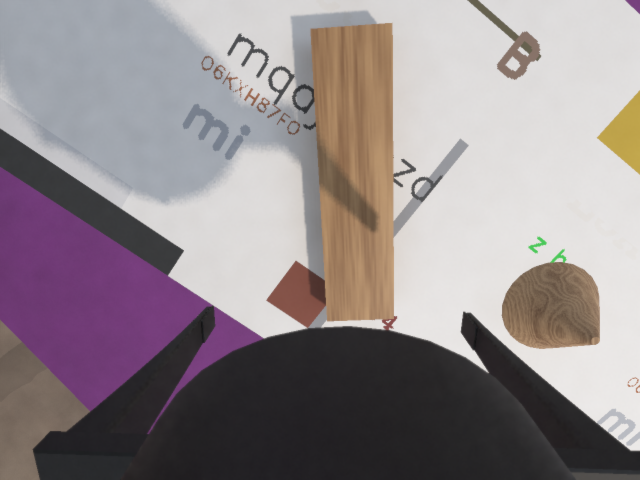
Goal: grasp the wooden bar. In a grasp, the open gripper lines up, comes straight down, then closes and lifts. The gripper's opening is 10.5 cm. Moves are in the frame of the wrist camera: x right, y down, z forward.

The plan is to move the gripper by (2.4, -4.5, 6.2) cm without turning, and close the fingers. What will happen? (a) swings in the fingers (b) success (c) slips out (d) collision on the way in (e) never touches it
b

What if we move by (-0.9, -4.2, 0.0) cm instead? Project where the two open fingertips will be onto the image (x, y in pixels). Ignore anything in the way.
(194, 219) and (441, 223)

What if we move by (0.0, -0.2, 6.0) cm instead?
(243, 291) and (420, 295)
